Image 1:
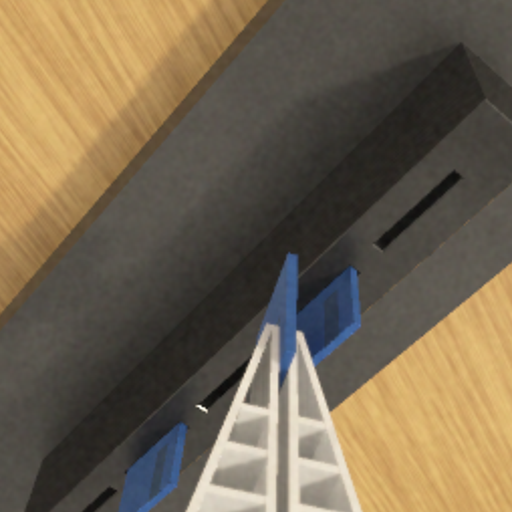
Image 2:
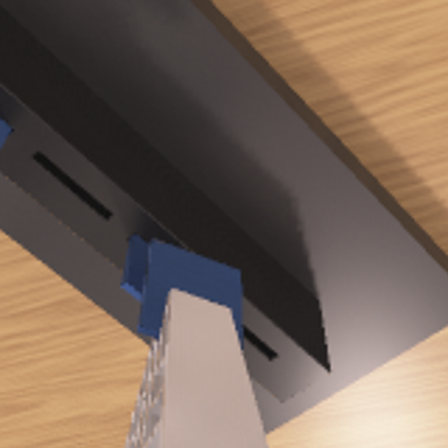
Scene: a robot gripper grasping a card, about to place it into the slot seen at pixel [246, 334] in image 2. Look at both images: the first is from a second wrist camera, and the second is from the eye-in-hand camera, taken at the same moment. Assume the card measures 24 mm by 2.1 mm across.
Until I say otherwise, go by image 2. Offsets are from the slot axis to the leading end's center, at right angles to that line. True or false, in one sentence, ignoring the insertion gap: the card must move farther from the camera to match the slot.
True, it must move farther from the camera.
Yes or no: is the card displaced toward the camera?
Yes
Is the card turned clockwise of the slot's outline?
No.
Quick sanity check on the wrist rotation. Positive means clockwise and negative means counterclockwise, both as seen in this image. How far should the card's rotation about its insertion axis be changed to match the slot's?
23°
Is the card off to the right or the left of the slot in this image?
The left
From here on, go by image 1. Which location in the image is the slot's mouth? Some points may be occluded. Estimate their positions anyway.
(417, 212)
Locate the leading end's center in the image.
(276, 296)
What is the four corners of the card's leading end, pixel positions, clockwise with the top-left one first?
(288, 252), (297, 255), (265, 338), (257, 336)
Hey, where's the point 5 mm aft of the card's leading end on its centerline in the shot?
(275, 310)
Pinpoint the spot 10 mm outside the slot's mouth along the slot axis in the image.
(422, 237)
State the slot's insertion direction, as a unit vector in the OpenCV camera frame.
[0.00, -0.53, 0.85]
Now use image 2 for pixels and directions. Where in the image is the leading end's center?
(195, 257)
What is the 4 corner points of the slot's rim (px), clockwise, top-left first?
(213, 311), (220, 306), (278, 355), (271, 360)
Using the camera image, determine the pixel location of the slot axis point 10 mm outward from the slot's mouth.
(246, 359)
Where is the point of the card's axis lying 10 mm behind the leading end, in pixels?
(194, 282)
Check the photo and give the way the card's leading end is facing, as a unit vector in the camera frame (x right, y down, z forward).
[0.00, -0.53, 0.85]
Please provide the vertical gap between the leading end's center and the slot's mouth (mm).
7.8 mm
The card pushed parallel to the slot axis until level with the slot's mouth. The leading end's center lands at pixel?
(197, 239)
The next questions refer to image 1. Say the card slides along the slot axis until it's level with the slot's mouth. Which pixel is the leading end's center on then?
(277, 276)
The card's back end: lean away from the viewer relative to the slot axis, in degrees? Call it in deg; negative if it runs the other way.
0
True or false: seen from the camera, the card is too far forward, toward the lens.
False
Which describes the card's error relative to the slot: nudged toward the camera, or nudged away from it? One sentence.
It's nudged away from the camera.
